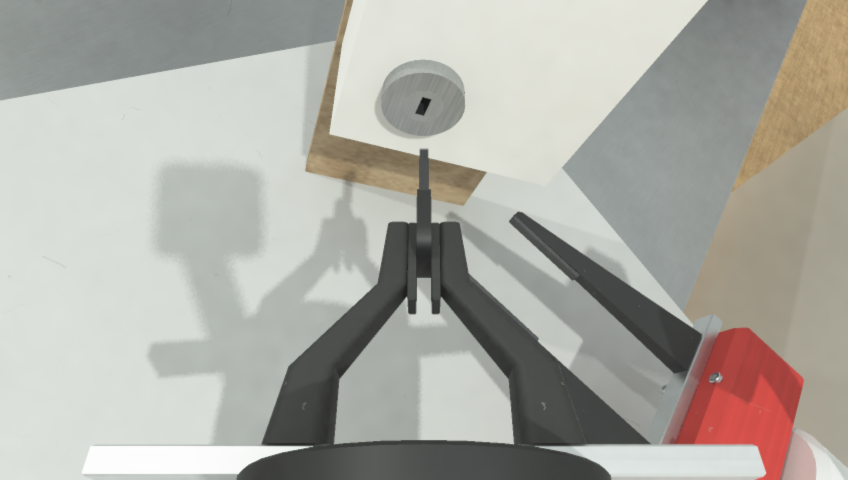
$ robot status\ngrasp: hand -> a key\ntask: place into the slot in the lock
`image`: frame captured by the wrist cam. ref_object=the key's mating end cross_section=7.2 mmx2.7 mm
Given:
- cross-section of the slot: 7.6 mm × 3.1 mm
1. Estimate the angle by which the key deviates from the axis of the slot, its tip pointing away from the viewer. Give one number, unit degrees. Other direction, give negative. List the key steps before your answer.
If it were straight, the key would be seen about 48° from end-on
It's seen about 47° from end-on
Its tail end leans 48 - 47 = 1° toward the viewer, so its tip points away from the viewer
Final answer: +1
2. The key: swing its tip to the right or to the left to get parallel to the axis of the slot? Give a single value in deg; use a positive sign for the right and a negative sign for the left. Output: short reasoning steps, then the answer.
Tip at (424, 150)
30 mm back along its center line: (424, 232)
If it were straight, that would be at (423, 234)
The difference has a component of 0.9 px to the right
At about 3.71 px/mm, that's 0.9 / 3.71 = 0.2 mm
Its tail end leans asin(0.2 / 30) = 0° that way
Final answer: 0
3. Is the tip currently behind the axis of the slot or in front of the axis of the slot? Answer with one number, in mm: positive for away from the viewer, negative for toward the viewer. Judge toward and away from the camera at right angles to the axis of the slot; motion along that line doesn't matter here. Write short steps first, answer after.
Tip at (424, 150), slot at (423, 106)
Gap along the axis ≈ 19.9 mm
Pushed straight in, it lands at (424, 104)
Its miss has a component of 2.4 px toward the viewer
Scale that way ≈ 2.34 px/mm
Offset = 2.4 / 2.34 = 1.0 mm
Final answer: -1.0
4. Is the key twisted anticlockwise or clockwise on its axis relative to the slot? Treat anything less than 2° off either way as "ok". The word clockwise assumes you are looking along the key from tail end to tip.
anticlockwise
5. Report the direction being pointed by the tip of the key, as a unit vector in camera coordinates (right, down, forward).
[0.00, -0.83, 0.56]
